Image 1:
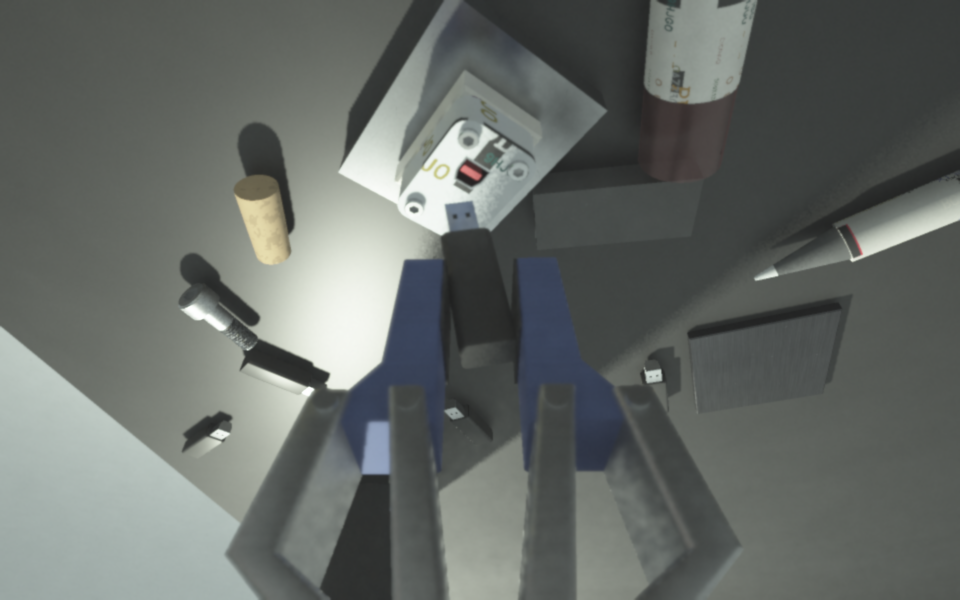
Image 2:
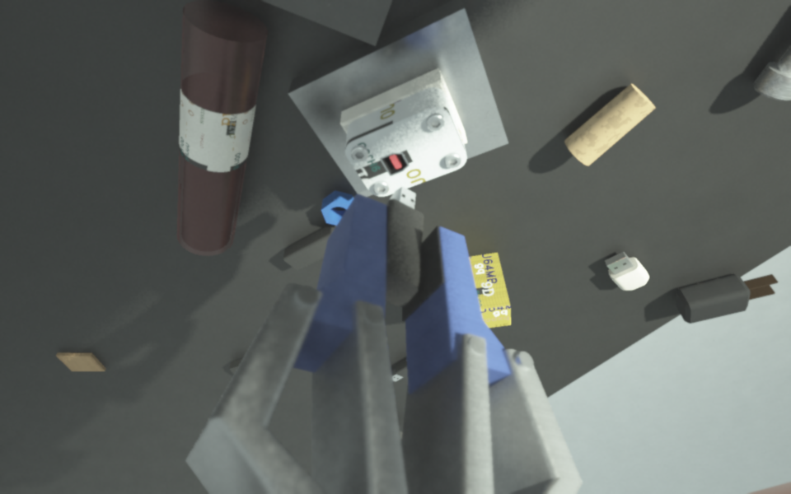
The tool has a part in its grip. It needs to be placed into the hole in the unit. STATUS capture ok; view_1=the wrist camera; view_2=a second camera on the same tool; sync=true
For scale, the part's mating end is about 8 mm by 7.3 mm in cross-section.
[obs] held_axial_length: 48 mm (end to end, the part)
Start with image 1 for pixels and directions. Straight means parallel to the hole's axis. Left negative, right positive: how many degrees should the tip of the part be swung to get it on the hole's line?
10.1°
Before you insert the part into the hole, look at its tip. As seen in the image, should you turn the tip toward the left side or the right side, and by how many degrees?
The right side, 10.1 degrees
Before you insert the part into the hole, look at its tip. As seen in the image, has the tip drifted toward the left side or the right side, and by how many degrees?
The left side, 10.1 degrees
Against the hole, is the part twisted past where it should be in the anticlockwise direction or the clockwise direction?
anticlockwise
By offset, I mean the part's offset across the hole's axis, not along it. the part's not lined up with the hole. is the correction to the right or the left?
to the right
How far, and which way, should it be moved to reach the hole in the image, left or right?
3.2 mm right
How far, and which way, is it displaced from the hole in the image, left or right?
3.2 mm left
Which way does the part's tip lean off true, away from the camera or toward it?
Toward
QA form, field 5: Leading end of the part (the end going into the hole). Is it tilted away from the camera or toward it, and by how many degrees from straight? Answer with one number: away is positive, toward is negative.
-4.1°
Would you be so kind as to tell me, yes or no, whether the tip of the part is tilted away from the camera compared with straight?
No
